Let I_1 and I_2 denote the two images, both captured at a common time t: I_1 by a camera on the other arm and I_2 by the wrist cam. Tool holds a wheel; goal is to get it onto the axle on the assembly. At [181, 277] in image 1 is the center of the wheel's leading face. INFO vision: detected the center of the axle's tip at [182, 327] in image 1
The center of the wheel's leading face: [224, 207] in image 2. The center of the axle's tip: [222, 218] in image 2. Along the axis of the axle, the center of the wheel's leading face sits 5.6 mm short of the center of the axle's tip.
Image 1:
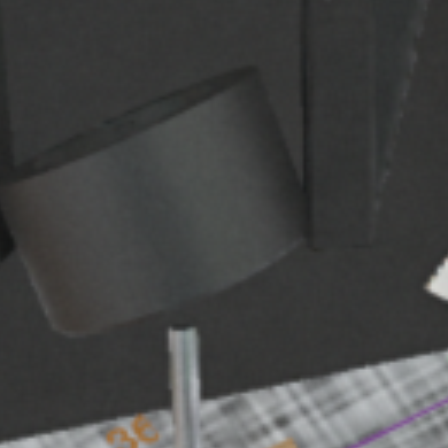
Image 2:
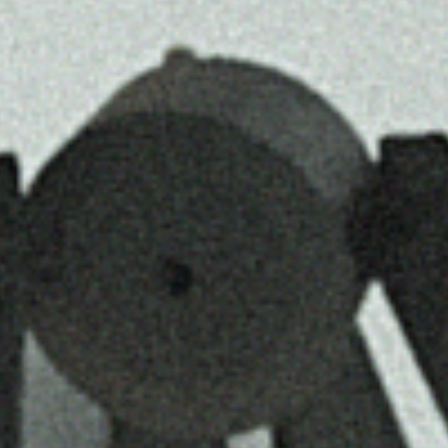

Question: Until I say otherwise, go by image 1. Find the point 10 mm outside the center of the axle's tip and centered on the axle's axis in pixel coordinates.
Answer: [179, 246]
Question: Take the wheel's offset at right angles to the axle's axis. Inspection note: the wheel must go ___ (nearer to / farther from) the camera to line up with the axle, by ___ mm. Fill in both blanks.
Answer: Nearer to, 3.2 mm
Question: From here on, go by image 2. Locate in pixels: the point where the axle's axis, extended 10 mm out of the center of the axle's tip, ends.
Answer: [230, 249]
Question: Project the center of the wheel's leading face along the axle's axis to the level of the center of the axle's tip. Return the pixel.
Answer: [220, 190]
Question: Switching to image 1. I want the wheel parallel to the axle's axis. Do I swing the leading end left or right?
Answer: left
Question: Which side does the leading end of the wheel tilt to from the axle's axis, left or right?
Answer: right
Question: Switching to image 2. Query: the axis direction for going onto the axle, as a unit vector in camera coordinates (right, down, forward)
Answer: [0.09, -0.27, 0.96]
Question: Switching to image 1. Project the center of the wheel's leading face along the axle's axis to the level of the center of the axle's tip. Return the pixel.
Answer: [183, 321]
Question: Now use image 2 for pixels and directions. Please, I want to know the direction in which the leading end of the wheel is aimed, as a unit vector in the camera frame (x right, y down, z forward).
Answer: [0.40, -0.30, 0.87]
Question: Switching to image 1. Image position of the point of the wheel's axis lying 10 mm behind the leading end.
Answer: [151, 202]
